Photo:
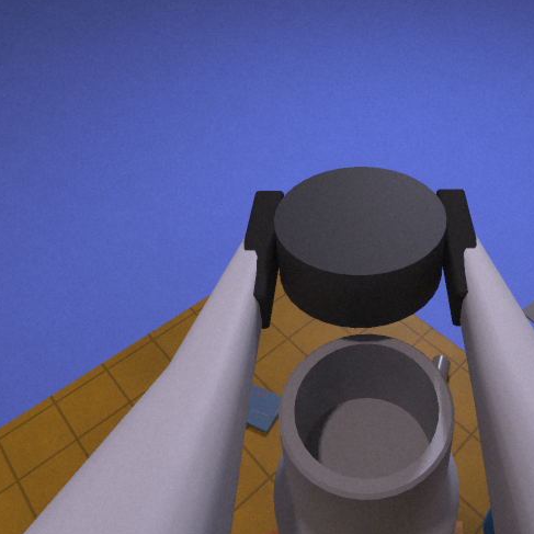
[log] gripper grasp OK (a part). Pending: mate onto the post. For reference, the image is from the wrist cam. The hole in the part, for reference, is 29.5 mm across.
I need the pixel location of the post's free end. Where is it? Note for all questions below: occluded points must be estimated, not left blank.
(366, 404)

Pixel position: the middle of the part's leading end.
(360, 265)

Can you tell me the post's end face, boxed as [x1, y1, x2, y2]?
[281, 334, 451, 493]

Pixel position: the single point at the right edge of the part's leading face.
(441, 264)

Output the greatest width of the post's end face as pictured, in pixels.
170

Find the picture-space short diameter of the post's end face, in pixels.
158

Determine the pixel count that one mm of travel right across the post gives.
6.2

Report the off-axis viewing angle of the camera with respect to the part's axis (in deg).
47

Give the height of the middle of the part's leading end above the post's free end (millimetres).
3.6

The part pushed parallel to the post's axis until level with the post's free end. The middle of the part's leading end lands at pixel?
(361, 278)

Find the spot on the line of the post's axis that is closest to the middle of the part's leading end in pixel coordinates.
(366, 390)

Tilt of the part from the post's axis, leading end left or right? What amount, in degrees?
0 degrees

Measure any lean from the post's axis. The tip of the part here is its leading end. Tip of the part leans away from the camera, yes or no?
No

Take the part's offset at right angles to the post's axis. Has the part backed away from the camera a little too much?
Yes

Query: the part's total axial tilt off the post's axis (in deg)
2
